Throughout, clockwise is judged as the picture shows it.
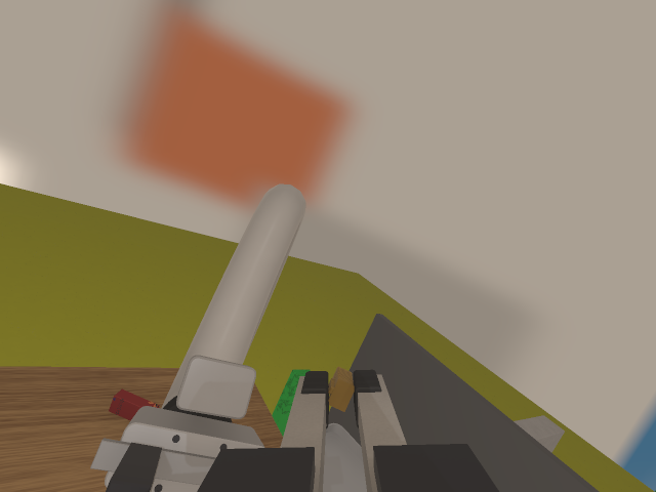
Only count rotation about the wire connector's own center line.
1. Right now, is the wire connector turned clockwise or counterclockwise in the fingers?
Clockwise
